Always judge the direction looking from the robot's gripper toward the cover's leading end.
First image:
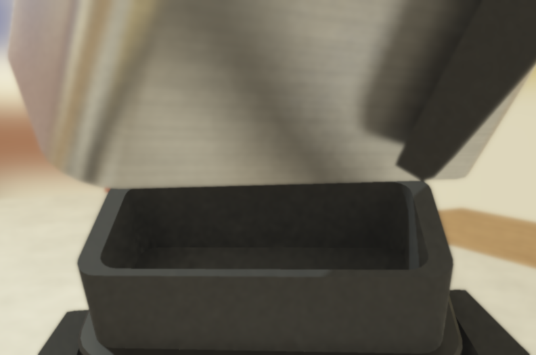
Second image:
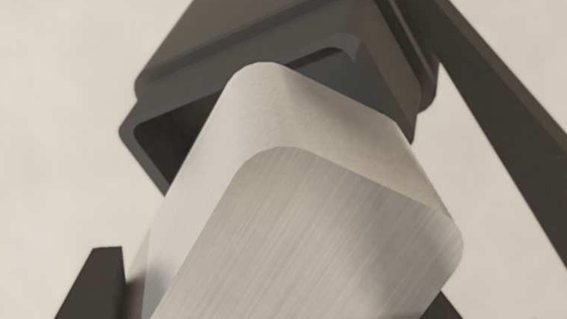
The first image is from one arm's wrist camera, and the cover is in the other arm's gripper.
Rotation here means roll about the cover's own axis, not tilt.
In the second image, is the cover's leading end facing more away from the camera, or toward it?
Away
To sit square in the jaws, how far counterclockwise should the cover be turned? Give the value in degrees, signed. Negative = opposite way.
29
